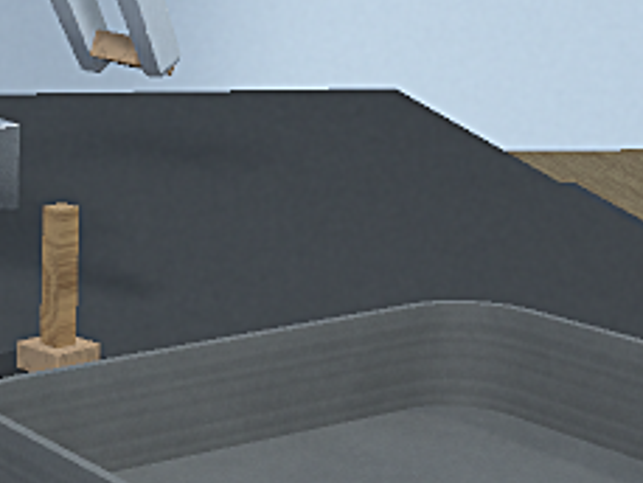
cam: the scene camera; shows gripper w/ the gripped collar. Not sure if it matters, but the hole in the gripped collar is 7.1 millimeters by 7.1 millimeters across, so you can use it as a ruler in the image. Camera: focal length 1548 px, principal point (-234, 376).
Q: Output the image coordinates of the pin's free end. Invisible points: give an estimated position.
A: (61, 206)
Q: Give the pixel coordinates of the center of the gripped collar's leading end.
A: (130, 65)
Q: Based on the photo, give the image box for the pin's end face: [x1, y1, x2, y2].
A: [43, 203, 79, 210]
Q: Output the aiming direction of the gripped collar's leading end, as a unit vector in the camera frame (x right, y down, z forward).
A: [-0.23, 0.95, 0.21]
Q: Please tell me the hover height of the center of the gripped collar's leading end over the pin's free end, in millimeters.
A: 35.2
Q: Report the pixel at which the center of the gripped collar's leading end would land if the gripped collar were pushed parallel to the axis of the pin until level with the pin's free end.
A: (125, 196)
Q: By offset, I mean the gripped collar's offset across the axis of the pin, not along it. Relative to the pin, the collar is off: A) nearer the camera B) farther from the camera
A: B
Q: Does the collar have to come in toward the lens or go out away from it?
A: in
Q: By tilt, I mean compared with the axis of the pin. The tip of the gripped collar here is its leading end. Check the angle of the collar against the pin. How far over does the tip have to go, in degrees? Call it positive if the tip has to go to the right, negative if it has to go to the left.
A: +14°
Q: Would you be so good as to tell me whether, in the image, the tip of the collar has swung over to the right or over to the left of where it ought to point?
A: It has swung 14° over to the left.
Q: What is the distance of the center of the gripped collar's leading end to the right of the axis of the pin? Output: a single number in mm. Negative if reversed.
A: +16.9
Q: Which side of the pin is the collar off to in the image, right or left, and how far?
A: Right, 16.9 mm
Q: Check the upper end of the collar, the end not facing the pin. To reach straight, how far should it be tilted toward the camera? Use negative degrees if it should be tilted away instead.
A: 8°
